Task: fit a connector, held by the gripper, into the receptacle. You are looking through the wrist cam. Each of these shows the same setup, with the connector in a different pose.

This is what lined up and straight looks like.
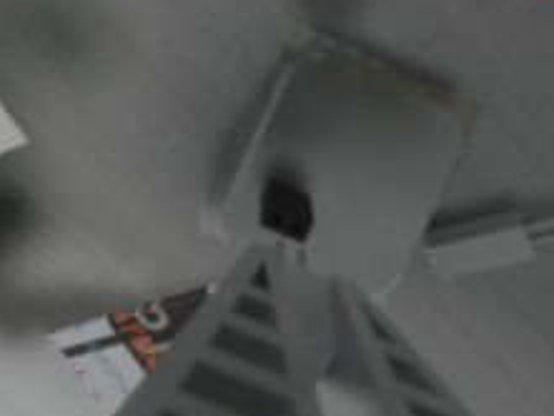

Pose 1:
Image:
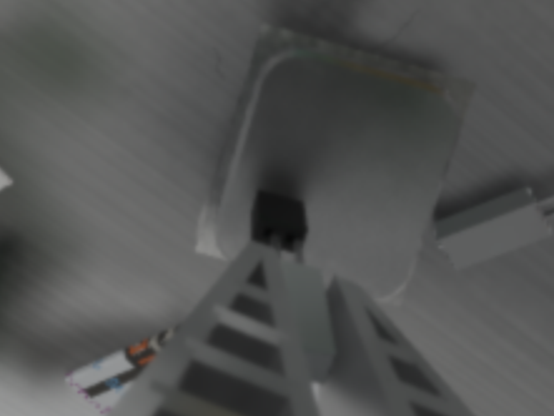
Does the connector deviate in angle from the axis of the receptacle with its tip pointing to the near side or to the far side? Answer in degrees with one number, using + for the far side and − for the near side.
-5

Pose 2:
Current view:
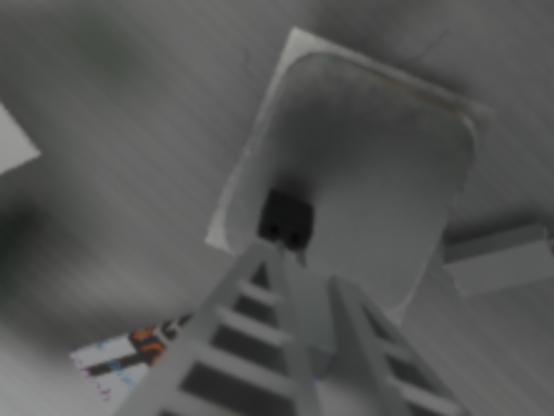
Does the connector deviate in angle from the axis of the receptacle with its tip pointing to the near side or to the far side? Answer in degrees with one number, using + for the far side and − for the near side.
-1

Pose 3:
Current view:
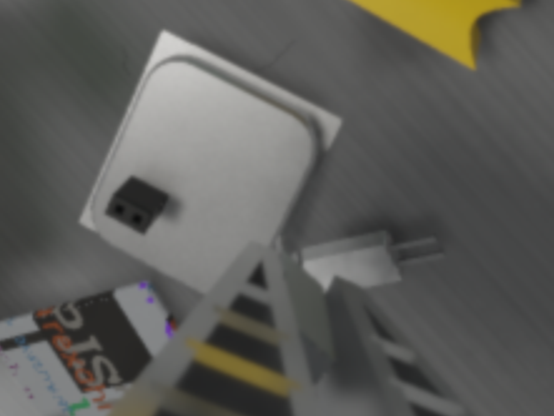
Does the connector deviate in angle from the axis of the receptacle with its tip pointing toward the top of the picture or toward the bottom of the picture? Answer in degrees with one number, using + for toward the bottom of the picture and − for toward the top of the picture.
-5

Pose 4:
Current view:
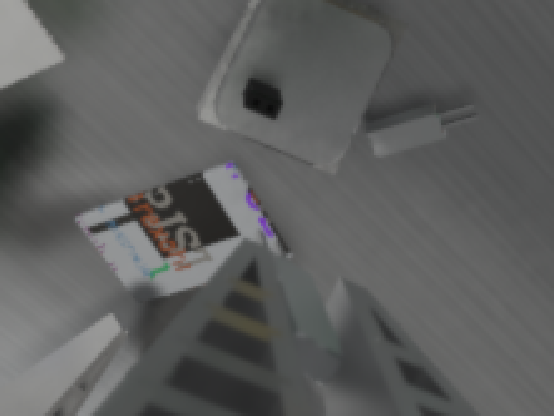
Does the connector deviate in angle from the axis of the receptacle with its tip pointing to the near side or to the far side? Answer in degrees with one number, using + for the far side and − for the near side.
-5

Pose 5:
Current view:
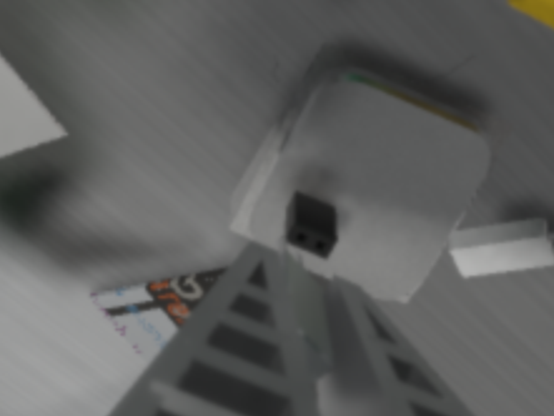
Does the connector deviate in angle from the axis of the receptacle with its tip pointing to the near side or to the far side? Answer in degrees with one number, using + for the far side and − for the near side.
8

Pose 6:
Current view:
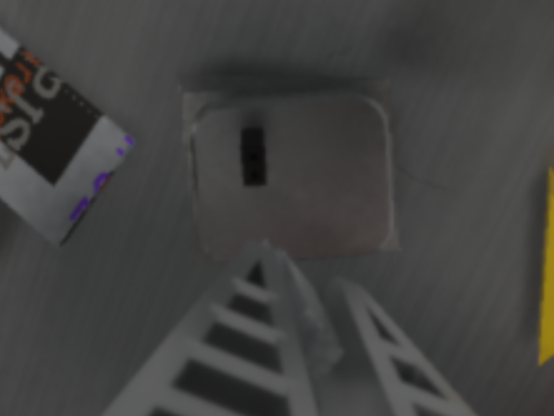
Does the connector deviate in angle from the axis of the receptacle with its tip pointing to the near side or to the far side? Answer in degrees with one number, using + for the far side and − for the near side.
4

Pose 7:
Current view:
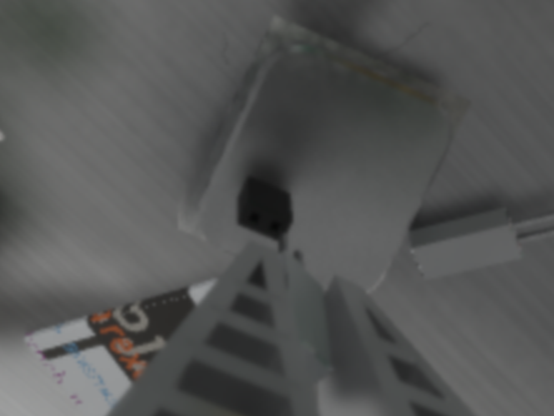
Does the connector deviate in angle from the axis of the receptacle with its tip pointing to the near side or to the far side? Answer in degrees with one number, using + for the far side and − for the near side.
-2
